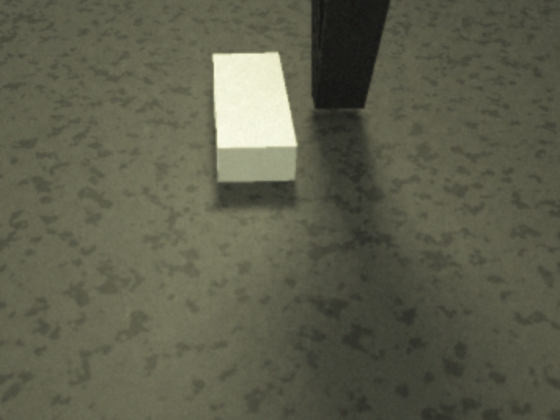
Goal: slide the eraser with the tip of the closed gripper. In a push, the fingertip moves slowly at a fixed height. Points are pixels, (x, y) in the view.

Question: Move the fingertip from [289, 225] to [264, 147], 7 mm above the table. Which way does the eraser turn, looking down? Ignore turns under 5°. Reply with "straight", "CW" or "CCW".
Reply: straight

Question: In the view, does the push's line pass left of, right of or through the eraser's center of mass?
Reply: Through it

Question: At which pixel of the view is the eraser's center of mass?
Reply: [250, 112]

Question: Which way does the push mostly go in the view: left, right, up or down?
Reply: up
